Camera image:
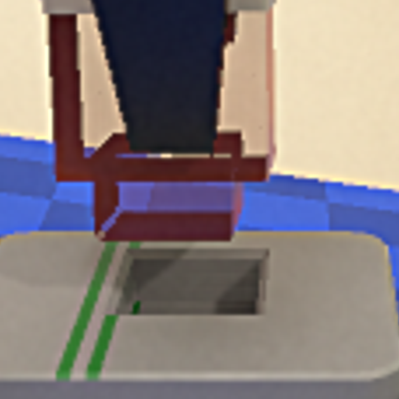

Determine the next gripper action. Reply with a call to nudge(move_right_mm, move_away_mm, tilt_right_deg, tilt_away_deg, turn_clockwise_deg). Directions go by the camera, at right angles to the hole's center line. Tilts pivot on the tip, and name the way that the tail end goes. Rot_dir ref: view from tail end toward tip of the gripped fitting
nudge(1.8, 0.0, 0, -9, -1)

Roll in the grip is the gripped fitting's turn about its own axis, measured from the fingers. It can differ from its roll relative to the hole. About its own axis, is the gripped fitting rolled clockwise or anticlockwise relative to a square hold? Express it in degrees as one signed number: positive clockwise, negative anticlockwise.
0
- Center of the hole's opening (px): (191, 279)
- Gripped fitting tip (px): (173, 226)
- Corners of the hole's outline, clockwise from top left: (132, 251), (261, 251), (256, 311), (112, 311)
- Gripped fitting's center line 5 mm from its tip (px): (171, 183)
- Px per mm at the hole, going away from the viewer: 3.7
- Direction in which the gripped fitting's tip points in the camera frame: [0.01, 0.98, 0.19]
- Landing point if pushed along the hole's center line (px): (175, 280)
